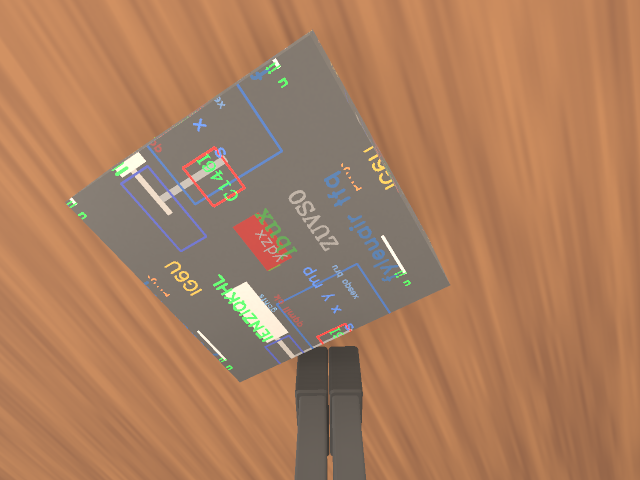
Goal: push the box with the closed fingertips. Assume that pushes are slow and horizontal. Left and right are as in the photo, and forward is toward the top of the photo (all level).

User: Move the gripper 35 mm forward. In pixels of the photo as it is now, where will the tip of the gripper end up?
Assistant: (329, 277)

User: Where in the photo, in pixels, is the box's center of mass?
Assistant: (272, 222)

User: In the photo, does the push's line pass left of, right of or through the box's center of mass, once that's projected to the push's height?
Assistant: Right of it

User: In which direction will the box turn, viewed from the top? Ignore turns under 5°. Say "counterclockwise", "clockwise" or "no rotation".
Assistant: counterclockwise
